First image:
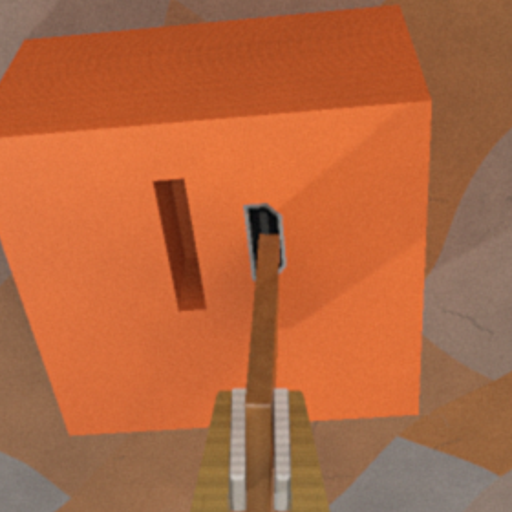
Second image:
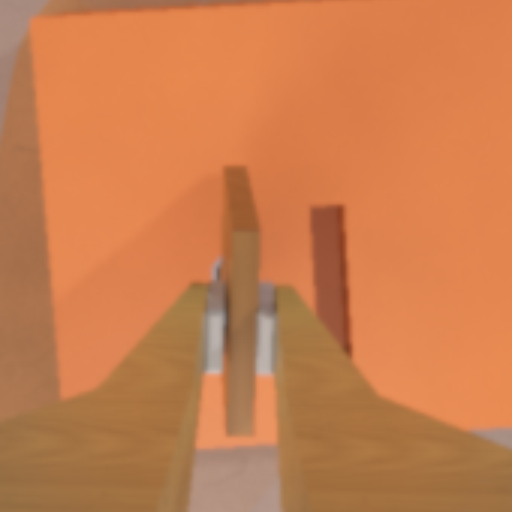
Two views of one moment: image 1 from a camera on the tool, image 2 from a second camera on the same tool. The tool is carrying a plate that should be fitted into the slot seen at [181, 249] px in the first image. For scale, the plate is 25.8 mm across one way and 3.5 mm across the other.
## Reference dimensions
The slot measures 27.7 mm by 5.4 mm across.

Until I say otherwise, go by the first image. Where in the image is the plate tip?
[269, 296]
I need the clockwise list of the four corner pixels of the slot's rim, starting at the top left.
[152, 180], [184, 178], [206, 309], [178, 311]
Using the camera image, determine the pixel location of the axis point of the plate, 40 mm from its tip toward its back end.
[259, 454]
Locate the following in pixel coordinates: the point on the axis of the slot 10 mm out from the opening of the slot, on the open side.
[176, 282]
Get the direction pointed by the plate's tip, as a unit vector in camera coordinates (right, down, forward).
[0.04, -0.63, 0.77]
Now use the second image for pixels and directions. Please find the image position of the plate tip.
[232, 249]
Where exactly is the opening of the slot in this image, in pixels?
[331, 292]
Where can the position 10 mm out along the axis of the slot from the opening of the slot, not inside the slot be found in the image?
[336, 308]
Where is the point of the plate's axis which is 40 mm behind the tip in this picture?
[241, 325]
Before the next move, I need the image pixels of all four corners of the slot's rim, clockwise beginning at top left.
[309, 206], [344, 204], [353, 377], [319, 379]
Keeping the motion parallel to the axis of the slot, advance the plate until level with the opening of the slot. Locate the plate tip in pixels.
[232, 243]
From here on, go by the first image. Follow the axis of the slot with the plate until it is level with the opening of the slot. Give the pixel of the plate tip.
[269, 283]
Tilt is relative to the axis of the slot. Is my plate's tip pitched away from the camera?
Yes.
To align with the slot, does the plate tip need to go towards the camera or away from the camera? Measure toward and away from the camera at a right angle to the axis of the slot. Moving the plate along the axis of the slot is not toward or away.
towards
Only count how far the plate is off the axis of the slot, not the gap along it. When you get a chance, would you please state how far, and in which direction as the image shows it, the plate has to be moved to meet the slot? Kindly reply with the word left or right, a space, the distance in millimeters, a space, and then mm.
left 16.3 mm
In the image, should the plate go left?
Yes
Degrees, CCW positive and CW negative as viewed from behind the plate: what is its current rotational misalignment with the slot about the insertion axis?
-5°
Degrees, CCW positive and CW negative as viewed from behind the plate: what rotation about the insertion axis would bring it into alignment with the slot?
5°
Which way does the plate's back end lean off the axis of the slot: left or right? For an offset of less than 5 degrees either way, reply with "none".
none
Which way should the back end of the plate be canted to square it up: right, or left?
It should be canted right.
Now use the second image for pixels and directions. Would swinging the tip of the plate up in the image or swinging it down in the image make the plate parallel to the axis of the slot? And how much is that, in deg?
down, 2 degrees
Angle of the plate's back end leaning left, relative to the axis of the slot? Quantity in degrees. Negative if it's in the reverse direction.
-2
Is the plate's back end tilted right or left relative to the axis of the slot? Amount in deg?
right, 2 degrees
